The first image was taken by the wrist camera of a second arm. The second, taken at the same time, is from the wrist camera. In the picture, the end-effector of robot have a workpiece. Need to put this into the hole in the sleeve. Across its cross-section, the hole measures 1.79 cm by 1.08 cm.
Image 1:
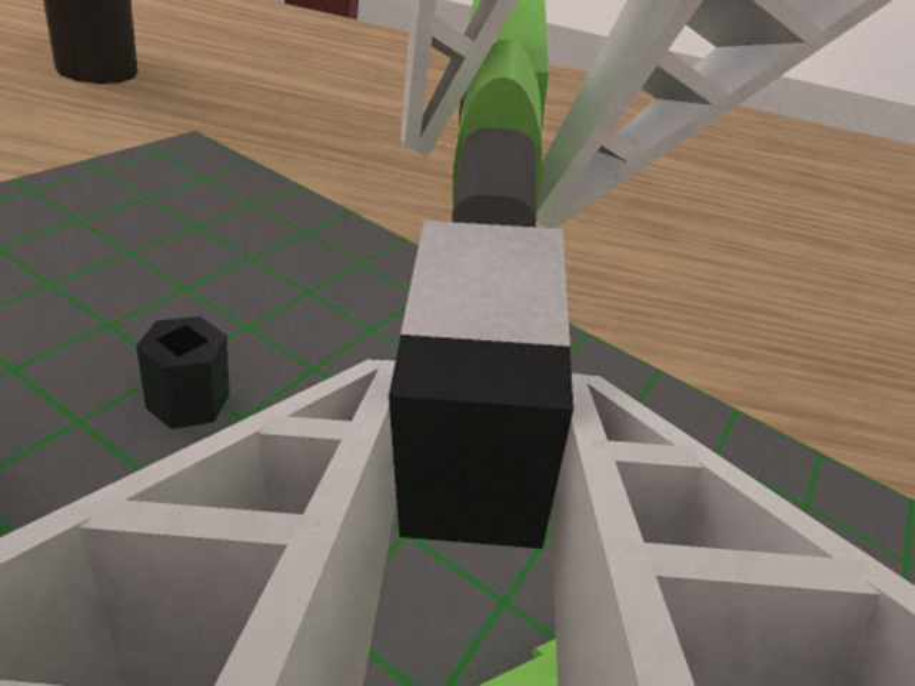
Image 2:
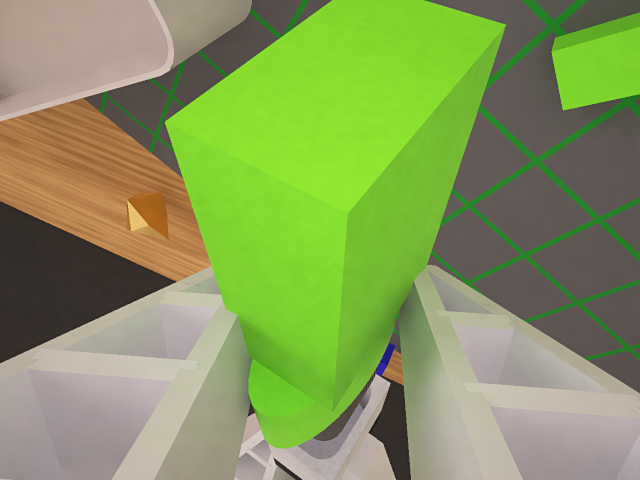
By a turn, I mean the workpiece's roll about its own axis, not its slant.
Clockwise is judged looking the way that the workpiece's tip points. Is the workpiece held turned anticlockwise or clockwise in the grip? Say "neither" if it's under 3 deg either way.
clockwise

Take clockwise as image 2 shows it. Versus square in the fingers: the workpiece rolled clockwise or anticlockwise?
clockwise
